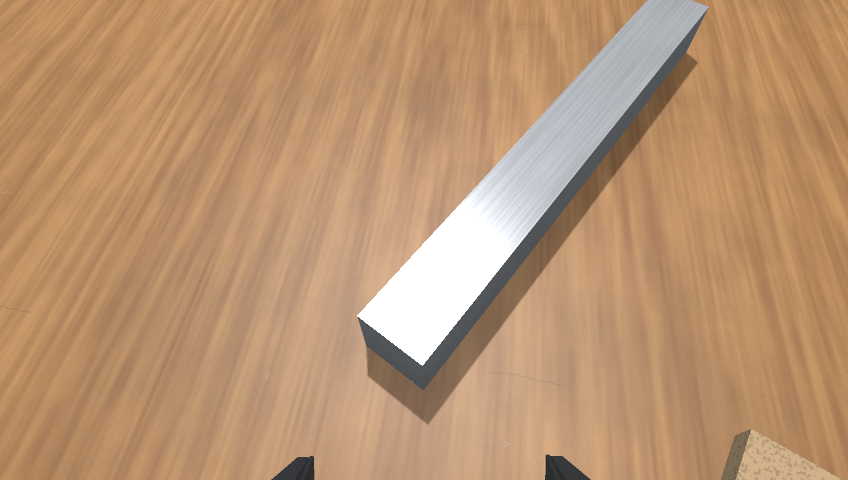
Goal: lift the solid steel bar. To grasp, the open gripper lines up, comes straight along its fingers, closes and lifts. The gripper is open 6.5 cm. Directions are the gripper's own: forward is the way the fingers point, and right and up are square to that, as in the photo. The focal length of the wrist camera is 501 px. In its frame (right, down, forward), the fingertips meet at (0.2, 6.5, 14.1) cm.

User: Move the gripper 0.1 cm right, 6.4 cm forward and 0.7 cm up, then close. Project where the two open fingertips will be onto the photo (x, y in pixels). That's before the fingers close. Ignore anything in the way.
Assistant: (350, 362) and (510, 361)

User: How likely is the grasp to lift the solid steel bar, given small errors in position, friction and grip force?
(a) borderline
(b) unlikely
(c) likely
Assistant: b
